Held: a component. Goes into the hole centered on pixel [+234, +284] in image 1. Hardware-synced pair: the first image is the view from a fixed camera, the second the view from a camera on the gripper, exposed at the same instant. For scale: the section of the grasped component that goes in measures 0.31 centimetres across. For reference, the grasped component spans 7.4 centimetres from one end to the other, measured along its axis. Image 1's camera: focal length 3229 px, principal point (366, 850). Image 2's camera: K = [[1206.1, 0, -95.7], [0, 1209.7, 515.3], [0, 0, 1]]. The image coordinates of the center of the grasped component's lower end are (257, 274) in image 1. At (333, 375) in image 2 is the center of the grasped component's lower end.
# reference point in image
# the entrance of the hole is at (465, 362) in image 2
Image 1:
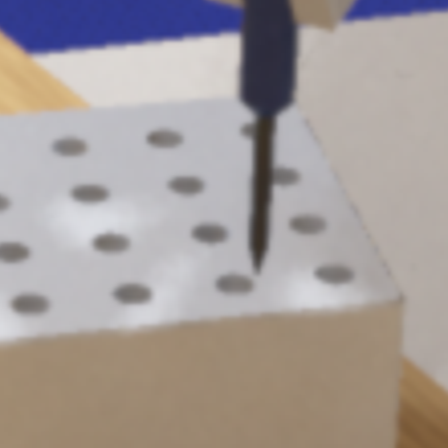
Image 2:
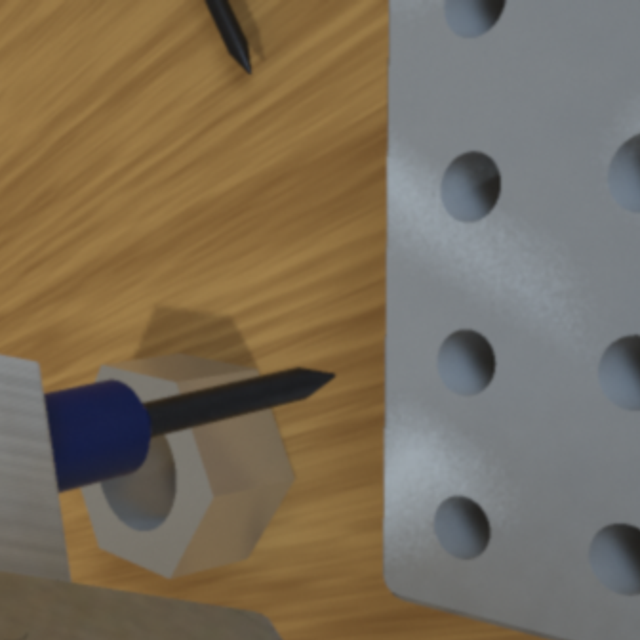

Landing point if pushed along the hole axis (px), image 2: (382, 367)
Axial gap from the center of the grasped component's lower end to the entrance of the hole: 6 mm
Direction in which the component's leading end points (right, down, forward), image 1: [-0.07, 0.80, 0.59]
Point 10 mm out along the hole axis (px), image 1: (236, 222)
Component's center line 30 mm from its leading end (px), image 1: (268, 72)
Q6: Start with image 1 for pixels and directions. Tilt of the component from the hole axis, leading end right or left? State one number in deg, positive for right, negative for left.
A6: -1
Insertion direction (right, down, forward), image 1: [-0.05, 0.77, 0.64]
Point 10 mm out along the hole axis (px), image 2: (386, 376)
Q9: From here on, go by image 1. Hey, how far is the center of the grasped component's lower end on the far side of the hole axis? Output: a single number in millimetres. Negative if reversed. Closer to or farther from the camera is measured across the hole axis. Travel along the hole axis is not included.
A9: -8
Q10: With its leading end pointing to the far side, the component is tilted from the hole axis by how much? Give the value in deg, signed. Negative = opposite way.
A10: -3
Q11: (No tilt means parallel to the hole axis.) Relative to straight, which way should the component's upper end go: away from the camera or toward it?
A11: Its upper end should go toward the camera.
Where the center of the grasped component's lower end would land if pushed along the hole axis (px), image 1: (255, 315)
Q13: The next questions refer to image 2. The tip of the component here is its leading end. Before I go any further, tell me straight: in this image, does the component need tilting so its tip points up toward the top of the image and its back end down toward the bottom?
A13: No
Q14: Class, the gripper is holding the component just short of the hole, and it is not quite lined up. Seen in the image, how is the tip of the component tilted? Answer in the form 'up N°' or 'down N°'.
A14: up 3°
